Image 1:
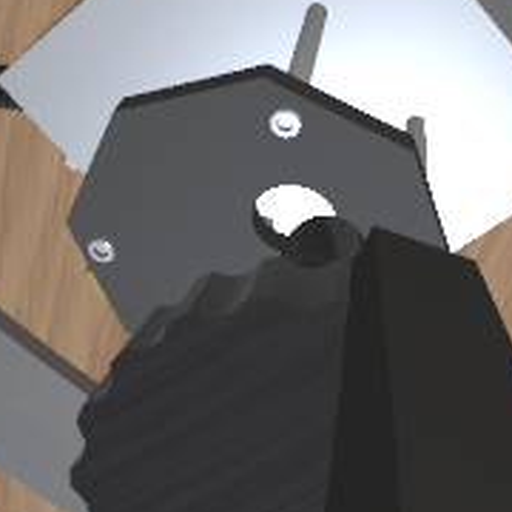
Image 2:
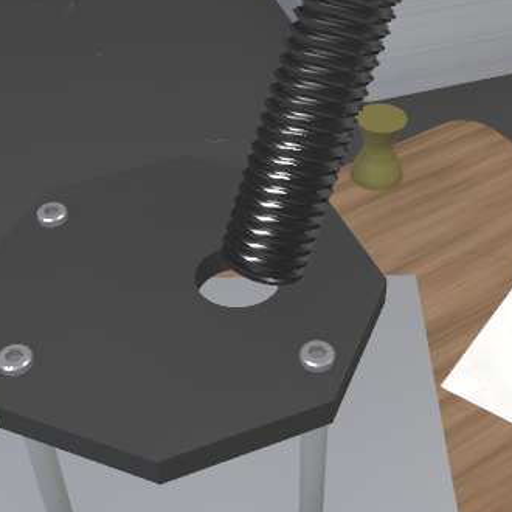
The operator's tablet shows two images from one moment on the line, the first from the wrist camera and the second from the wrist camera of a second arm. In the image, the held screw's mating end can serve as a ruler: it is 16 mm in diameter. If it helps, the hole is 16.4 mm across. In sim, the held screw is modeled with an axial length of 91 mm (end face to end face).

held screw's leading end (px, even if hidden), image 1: [326, 254]
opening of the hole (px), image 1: [293, 221]
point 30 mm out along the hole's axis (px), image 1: [272, 323]
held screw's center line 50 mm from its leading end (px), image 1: [315, 345]
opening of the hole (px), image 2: [238, 275]
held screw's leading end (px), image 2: [260, 264]
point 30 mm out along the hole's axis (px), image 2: [232, 146]
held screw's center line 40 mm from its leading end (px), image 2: [331, 50]
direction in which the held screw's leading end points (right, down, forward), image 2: [-0.29, 0.86, 0.42]
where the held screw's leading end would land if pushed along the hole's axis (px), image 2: [261, 296]
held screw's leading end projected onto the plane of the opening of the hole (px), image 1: [329, 229]
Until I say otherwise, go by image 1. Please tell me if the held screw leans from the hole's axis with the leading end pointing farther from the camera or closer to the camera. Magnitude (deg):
farther, 24 degrees
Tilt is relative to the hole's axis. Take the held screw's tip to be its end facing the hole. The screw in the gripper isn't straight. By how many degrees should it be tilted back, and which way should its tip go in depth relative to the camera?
24°, tip toward the camera
